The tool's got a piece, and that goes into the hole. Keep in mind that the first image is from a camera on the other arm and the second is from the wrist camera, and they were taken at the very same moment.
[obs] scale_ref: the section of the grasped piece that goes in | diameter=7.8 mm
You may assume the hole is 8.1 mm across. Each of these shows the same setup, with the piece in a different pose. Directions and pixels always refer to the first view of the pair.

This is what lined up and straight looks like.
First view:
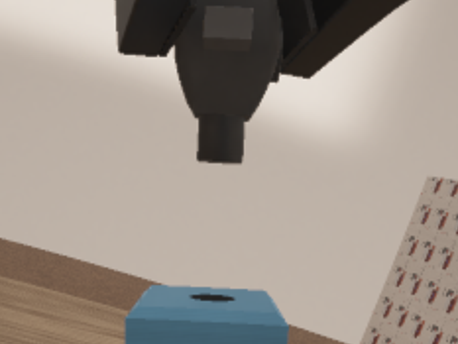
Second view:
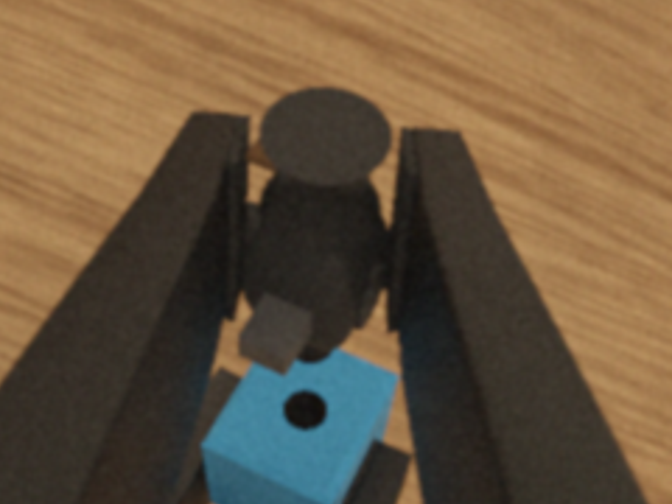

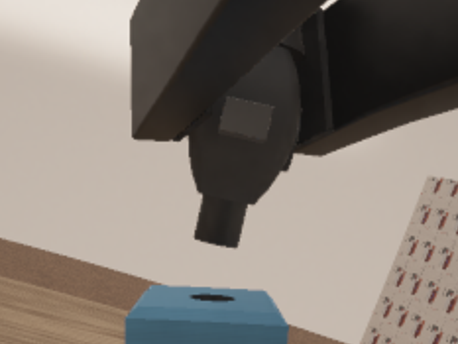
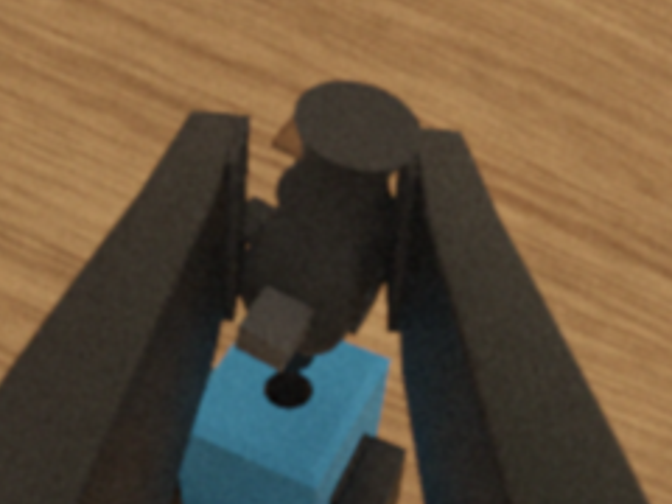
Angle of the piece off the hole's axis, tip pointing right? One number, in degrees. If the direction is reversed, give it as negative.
-9
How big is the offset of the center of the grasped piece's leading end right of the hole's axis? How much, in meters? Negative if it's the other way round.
0.000
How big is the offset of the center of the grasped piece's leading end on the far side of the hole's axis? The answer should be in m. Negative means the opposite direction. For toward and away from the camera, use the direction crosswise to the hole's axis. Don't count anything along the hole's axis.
0.000
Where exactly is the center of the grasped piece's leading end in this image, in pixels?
(215, 243)
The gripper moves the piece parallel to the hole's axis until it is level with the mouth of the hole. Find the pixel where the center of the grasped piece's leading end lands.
(212, 297)

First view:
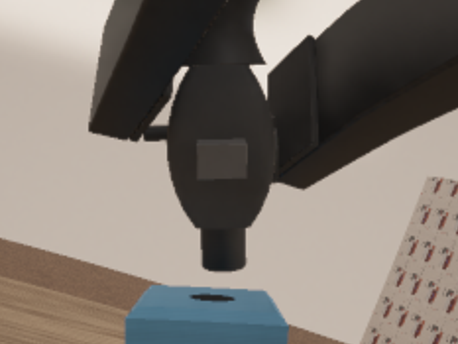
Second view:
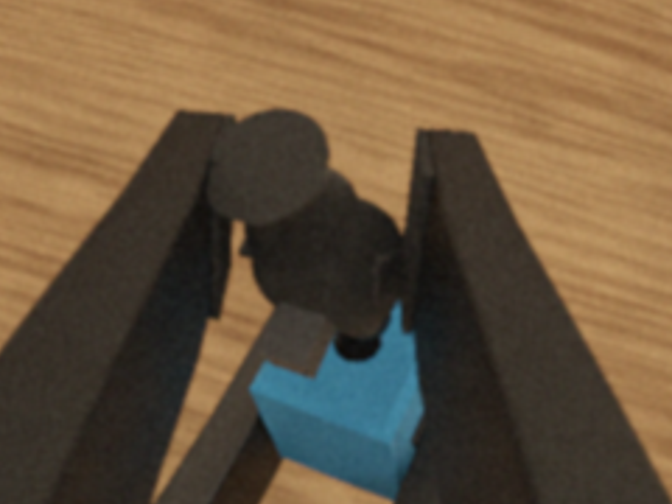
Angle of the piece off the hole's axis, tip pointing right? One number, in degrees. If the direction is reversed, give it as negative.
4
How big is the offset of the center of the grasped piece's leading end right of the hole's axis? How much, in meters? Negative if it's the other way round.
0.002
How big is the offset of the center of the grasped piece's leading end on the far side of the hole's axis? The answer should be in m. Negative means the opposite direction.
0.002
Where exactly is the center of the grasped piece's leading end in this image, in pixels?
(223, 266)
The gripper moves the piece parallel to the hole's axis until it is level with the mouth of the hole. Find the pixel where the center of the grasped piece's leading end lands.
(222, 296)

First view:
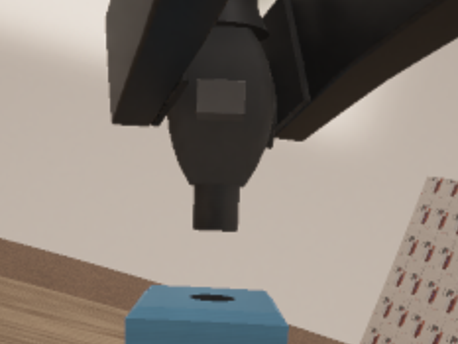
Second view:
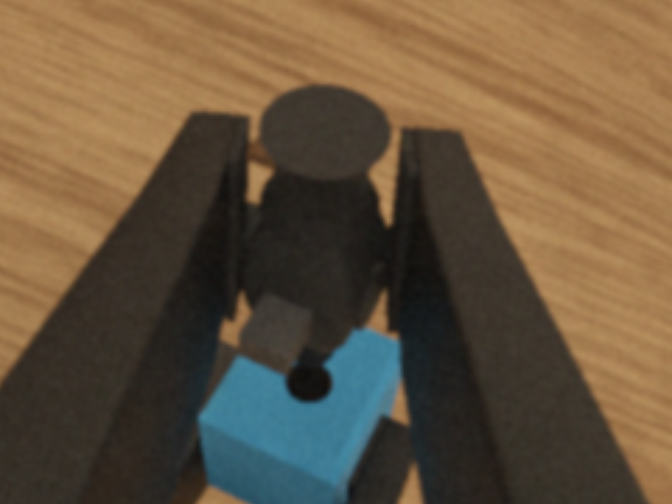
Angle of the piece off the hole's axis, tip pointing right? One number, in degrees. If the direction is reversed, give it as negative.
1
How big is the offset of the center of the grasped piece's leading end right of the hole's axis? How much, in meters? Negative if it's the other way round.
0.000
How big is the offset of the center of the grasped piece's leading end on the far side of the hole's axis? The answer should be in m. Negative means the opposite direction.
0.000
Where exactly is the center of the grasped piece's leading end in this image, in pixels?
(215, 230)
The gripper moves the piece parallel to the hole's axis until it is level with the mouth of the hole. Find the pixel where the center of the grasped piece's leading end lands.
(211, 297)
